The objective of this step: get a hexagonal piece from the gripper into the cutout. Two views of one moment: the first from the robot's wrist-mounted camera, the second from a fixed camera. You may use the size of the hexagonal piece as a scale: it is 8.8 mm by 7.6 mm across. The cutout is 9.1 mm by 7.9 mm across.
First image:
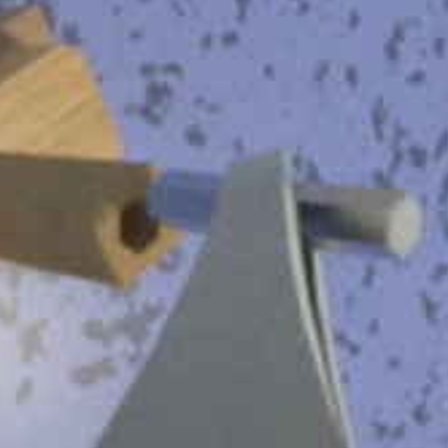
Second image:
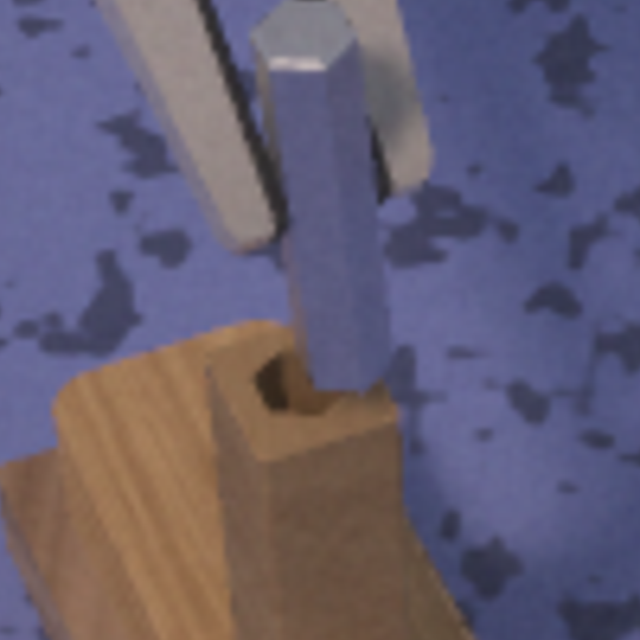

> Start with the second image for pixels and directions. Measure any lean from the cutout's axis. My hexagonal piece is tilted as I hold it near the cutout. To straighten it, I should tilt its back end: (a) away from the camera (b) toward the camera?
a
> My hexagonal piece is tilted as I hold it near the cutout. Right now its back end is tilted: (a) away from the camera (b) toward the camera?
b
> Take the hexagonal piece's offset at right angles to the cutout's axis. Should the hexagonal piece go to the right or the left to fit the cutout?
It should go to the left.
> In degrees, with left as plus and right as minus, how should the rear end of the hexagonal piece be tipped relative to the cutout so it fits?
-2°
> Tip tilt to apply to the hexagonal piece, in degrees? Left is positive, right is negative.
+2°
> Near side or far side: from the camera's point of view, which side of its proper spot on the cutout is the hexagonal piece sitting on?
Near side
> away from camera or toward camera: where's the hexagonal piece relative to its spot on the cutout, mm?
toward camera, 1.9 mm
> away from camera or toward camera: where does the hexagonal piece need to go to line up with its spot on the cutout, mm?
away from camera, 1.9 mm
